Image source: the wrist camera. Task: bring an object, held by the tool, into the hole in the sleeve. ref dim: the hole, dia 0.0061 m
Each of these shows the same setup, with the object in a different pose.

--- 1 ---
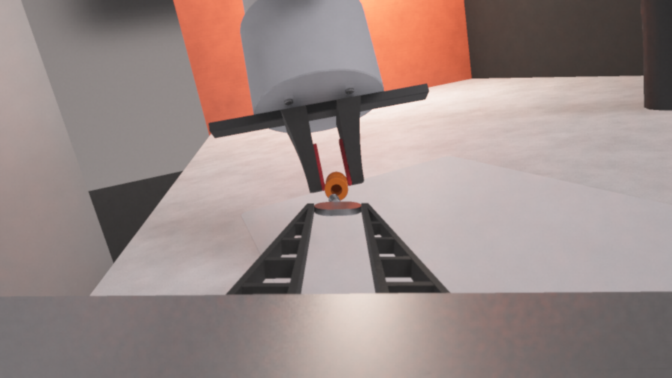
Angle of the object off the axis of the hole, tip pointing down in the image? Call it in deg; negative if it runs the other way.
0

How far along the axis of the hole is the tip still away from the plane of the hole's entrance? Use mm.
Can't tell exactly from nearly end-on: roughly 13 to 36 mm. A side view would help.

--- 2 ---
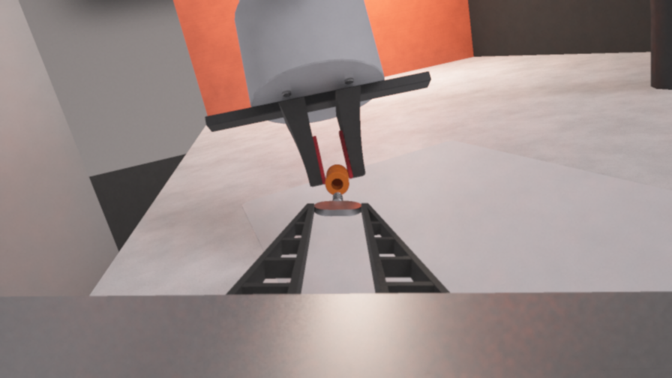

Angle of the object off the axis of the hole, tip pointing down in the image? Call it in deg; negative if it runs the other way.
0

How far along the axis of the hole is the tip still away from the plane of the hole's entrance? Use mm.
Can't tell exactly from nearly end-on: roughly 9 to 32 mm. A side view would help.

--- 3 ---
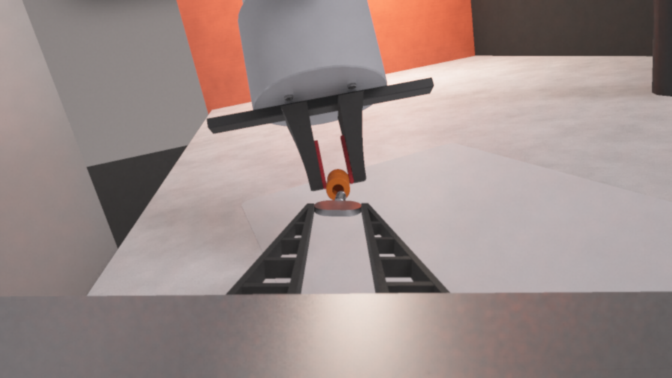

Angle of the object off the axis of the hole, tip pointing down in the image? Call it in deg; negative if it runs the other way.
-1

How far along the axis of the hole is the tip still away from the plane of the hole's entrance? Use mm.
Can't tell exactly from nearly end-on: roughly 9 to 31 mm. A side view would help.

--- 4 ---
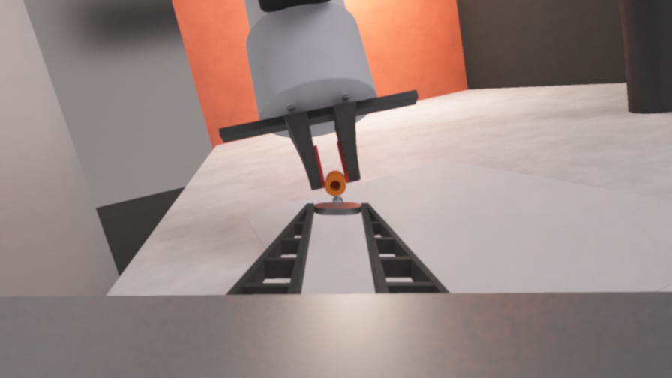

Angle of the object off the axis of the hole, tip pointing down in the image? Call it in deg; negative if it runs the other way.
0

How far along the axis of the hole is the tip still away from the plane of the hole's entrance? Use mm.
Can't tell exactly from nearly end-on: roughly 36 to 61 mm. A side view would help.

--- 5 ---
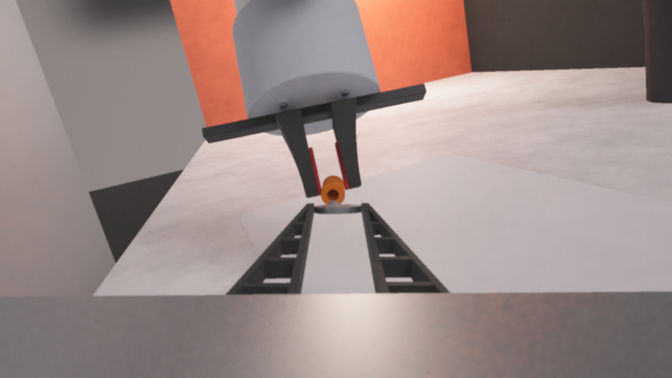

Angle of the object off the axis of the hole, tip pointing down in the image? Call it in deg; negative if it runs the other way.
9

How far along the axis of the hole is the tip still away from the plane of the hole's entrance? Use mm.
Can't tell exactly from nearly end-on: roughly 9 to 32 mm. A side view would help.

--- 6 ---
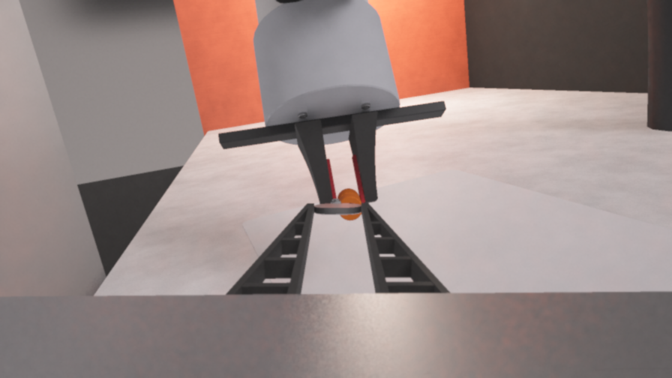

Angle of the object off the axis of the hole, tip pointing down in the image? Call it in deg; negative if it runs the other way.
6

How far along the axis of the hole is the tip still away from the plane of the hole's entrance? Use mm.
Can't tell exactly from nearly end-on: roughly 4 to 27 mm. A side view would help.
